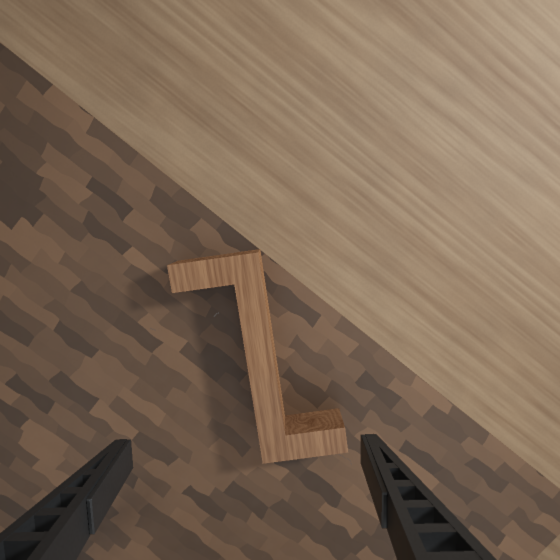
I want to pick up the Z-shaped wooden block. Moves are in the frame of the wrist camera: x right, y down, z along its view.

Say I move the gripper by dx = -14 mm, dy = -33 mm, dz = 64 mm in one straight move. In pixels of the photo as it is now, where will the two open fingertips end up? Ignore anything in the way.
[147, 339] and [309, 336]

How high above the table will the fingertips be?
24 mm

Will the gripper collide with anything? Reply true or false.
false

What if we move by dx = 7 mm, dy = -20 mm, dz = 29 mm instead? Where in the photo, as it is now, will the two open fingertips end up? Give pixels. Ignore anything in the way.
[172, 380] and [365, 376]

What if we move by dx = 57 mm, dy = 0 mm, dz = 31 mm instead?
[288, 425] and [478, 420]

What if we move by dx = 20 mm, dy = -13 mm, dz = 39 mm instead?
[206, 391] and [389, 387]

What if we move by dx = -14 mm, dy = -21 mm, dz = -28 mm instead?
[55, 418] and [330, 412]
